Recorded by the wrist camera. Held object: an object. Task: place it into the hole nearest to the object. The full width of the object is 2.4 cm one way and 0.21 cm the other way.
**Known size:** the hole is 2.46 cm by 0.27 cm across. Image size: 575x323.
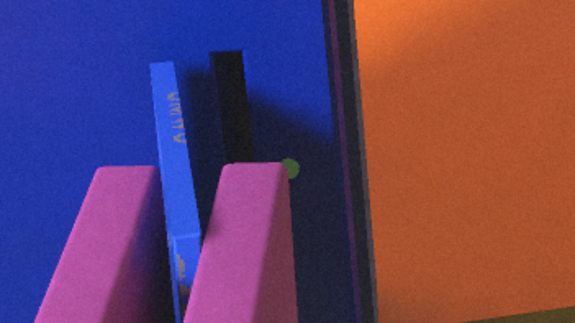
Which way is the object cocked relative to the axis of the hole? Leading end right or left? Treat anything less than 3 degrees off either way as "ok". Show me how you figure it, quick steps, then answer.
Leading end at (172, 177)
20 mm back along its center line: (188, 289)
If it were straight, that would be at (151, 290)
The difference has a component of 35.8 px right
At about 12.18 px/mm, that's 35.8 / 12.18 = 2.9 mm
Its tail end leans asin(2.9 / 20) = 8° that way, so its leading end points left
So: Left

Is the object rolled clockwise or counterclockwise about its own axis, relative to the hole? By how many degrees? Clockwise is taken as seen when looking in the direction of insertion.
Clockwise, 2 degrees
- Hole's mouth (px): (241, 171)
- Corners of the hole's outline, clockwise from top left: (213, 54), (242, 52), (267, 281), (240, 283)
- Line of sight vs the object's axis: 28 degrees
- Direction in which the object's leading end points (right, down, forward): [-0.21, -0.37, 0.90]
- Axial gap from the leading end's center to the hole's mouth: 2.0 mm
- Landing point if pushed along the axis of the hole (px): (174, 168)
